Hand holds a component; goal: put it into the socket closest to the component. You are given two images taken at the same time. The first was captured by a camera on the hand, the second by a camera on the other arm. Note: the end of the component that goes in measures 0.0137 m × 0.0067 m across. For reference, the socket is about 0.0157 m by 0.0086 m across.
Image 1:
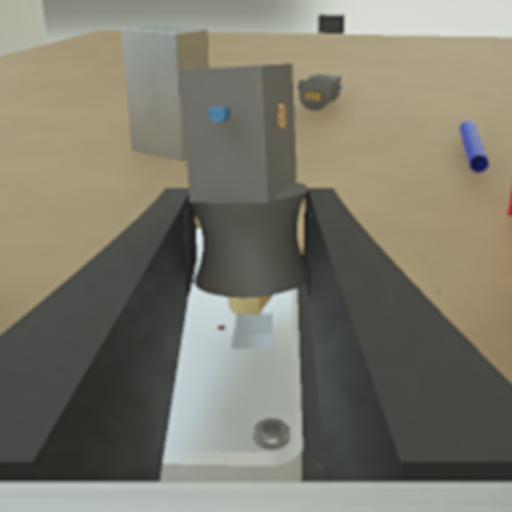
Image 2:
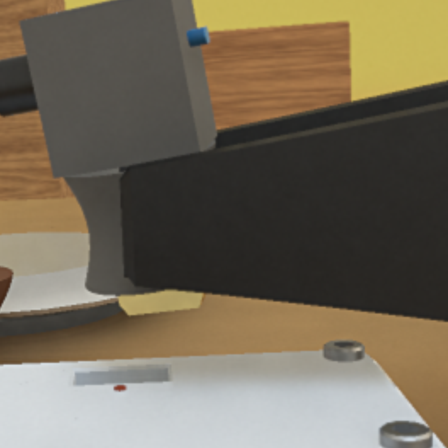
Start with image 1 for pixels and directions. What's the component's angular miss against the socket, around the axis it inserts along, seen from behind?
14 degrees clockwise
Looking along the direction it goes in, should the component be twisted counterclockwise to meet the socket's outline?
Yes.
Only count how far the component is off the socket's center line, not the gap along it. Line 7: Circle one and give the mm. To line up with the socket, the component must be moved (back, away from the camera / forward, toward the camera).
Back, away from the camera, 8.2 mm
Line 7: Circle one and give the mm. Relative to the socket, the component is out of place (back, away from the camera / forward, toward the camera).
Forward, toward the camera, 8.2 mm
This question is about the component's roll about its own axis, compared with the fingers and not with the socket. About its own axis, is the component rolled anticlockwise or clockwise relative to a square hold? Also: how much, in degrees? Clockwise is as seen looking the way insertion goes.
clockwise, 16 degrees
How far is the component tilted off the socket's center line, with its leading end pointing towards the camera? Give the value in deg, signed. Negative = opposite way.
8
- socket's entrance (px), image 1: (254, 328)
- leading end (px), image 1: (253, 304)
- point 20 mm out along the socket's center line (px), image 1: (253, 250)
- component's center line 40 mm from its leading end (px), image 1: (242, 115)
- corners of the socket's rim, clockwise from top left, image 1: (238, 311), (273, 312), (272, 347), (233, 347)
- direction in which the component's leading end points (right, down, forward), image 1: [0.05, 0.96, 0.26]
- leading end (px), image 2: (167, 305)
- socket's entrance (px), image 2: (120, 374)
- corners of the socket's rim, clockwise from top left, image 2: (74, 369), (167, 364), (169, 380), (71, 384)
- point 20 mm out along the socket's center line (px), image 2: (113, 255)
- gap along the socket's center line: 11.1 mm
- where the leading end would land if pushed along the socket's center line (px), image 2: (170, 371)
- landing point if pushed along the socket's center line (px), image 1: (254, 348)
